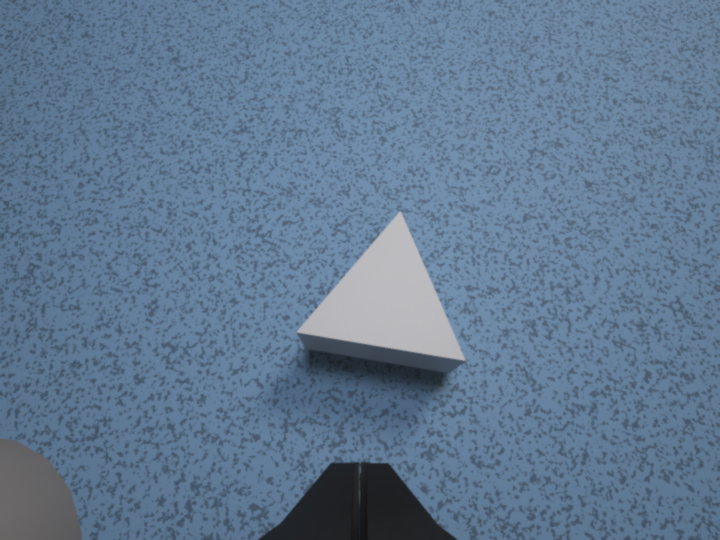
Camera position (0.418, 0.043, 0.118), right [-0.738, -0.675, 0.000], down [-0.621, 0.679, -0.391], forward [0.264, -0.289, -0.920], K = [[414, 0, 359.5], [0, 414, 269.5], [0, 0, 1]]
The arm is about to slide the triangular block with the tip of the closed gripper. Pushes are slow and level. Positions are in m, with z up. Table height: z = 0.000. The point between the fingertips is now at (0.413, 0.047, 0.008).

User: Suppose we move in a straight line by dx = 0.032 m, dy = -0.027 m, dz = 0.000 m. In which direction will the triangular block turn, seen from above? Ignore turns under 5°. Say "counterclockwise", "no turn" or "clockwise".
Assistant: clockwise

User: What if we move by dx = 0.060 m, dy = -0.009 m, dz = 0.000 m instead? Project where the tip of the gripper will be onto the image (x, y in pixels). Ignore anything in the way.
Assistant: (224, 289)
